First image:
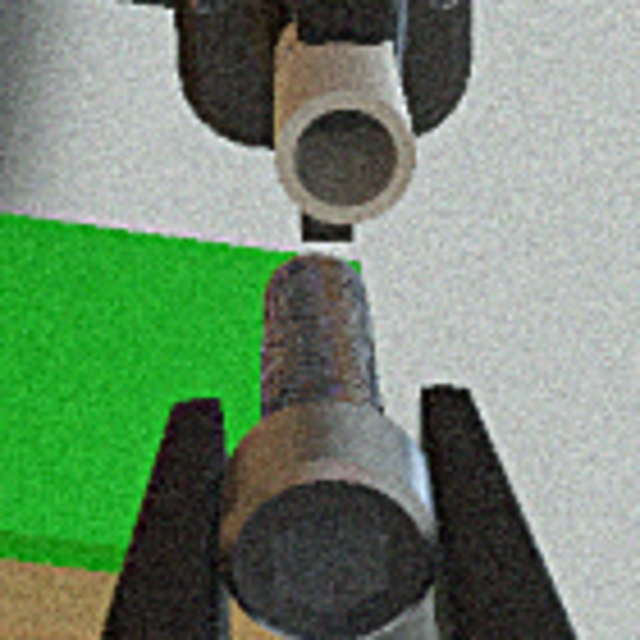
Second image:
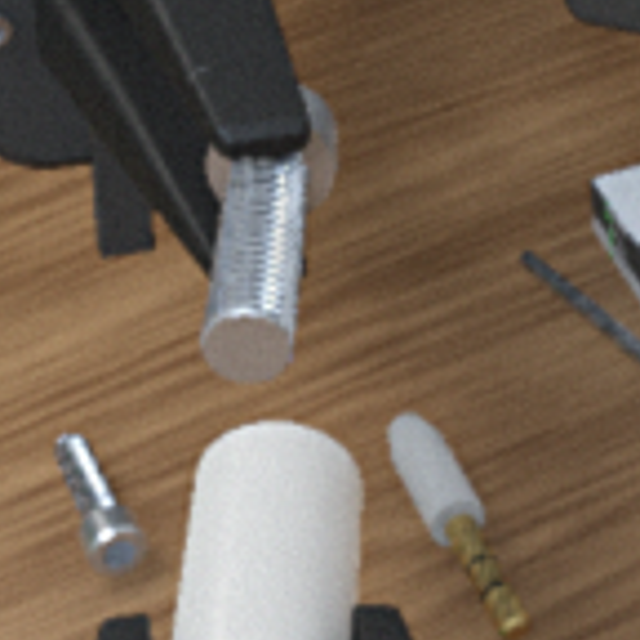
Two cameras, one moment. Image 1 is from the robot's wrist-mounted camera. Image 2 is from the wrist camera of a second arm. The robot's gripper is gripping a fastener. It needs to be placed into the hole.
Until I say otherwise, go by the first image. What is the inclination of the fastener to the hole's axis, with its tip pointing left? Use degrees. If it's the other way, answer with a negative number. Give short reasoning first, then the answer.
Tip at x=315, y=298
30 mm back along its center line: x=326, y=508
If it were straight, that would be at x=326, y=508
The difference has a component of 0.0 px left
At about 17.17 px/mm, that's 0.0 / 17.17 = 0.0 mm
Its tail end leans asin(0.0 / 30) = 0° that way
=> 0

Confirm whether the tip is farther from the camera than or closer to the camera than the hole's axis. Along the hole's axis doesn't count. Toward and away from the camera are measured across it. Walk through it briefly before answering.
The first image: tip at x=315, y=298, hole at x=345, y=158
The second image: tip at x=246, y=349, hole at x=279, y=486
Let g be the gap along the axis, d the offset away from the first image's camera, and s the offset to the right in the first image
s ≈ -3.3 mm
In the first image it looks 10.1 mm out along the axis: 0.33 g + 0.94 d + 0.03 s = 10.1
In the second image it looks 11.0 mm out along the axis: 0.68 g - 0.02 d + 0.73 s = 11.0
Solving: g = 19.8 mm, d = 3.9 mm
=> farther

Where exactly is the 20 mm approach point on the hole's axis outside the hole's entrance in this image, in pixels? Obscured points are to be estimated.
x=355, y=248

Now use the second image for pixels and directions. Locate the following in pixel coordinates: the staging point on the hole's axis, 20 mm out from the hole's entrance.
x=294, y=319

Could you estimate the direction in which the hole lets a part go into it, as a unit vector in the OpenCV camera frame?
[-0.04, 0.66, -0.75]

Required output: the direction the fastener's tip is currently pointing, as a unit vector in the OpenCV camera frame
[-0.04, 0.66, -0.75]

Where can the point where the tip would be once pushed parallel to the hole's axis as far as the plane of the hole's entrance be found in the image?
x=225, y=514

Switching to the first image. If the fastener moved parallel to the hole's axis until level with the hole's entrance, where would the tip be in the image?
x=310, y=204
